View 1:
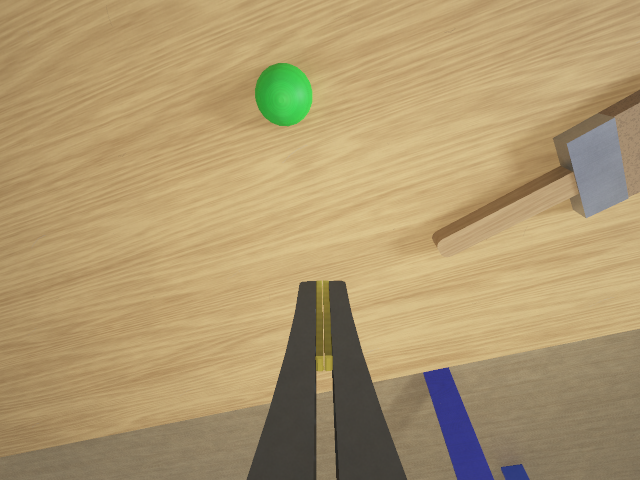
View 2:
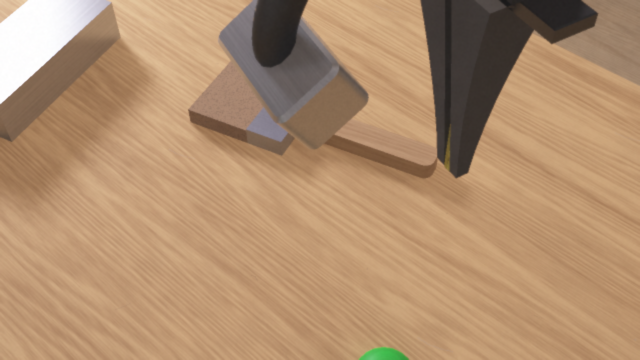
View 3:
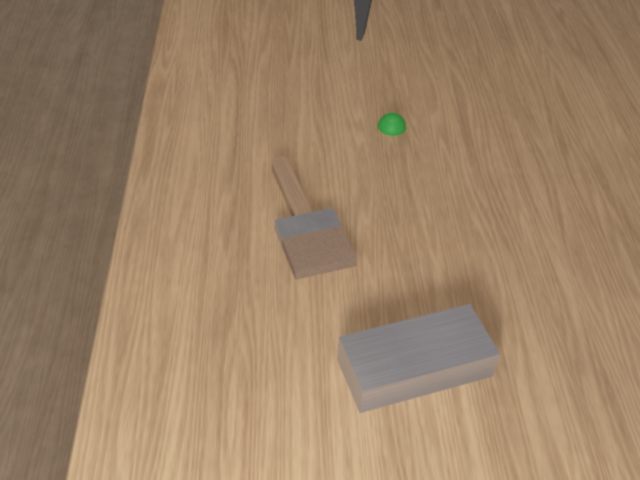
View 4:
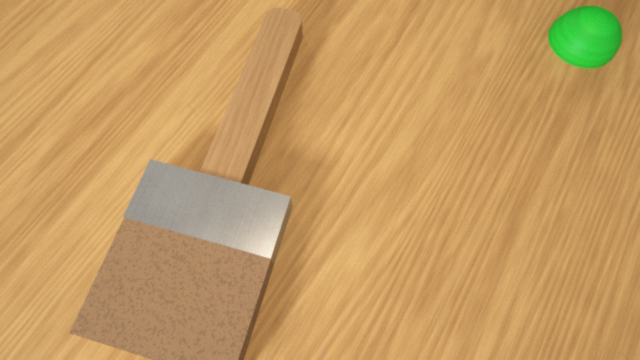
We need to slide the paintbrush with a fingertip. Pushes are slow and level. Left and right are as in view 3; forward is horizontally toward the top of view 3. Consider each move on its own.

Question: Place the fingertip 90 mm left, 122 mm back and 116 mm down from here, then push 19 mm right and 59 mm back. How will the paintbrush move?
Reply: It slides, and turns counterclockwise by about 15° (seen from above).

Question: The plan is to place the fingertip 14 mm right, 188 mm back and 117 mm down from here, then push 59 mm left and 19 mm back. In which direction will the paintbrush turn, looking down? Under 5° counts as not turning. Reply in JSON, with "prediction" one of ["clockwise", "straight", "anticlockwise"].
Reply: {"prediction": "clockwise"}

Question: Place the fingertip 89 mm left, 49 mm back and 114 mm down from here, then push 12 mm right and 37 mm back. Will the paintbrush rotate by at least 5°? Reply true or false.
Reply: false

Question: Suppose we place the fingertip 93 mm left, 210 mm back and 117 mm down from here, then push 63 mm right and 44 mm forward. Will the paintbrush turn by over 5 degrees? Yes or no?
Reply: Yes

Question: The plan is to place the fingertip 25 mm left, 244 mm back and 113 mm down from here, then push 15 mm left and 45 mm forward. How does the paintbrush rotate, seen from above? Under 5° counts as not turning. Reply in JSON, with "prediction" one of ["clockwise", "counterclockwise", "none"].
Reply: {"prediction": "none"}
